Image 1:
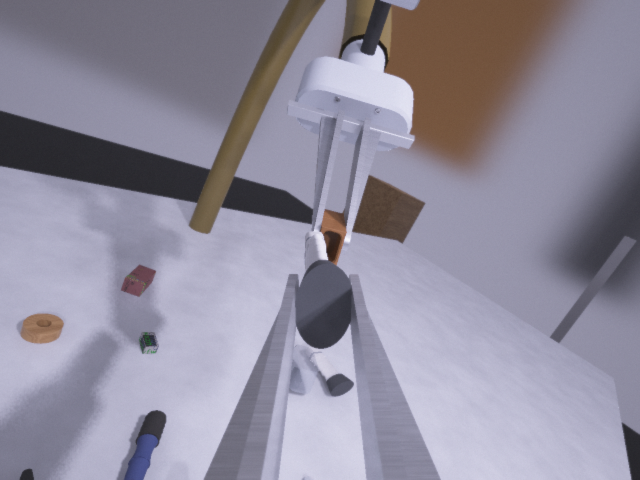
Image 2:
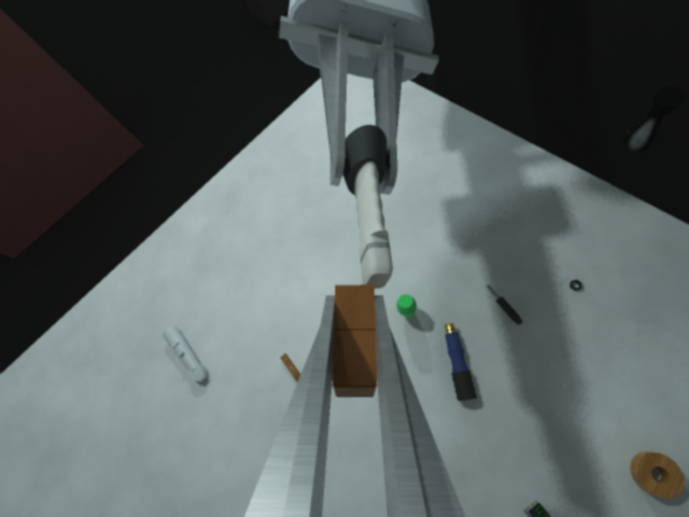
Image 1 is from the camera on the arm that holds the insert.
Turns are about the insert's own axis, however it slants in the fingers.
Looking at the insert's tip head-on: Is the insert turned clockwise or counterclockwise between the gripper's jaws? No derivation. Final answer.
counterclockwise
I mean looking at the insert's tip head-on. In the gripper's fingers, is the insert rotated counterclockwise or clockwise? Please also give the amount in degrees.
4° counterclockwise
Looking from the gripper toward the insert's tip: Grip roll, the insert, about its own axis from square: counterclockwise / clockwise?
clockwise
